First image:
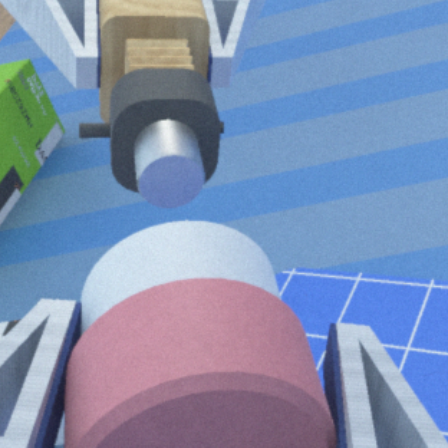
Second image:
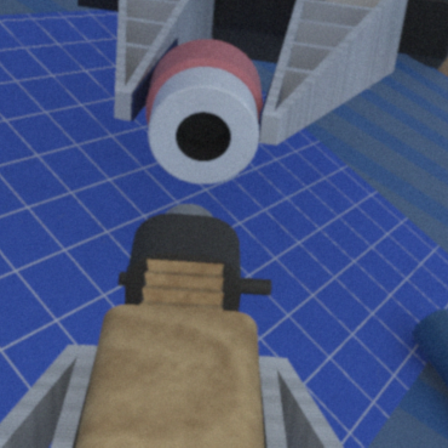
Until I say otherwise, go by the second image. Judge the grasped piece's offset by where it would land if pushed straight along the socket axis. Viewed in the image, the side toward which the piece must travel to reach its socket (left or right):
Right

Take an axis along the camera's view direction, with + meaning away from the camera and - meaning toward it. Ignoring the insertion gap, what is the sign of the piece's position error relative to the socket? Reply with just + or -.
+
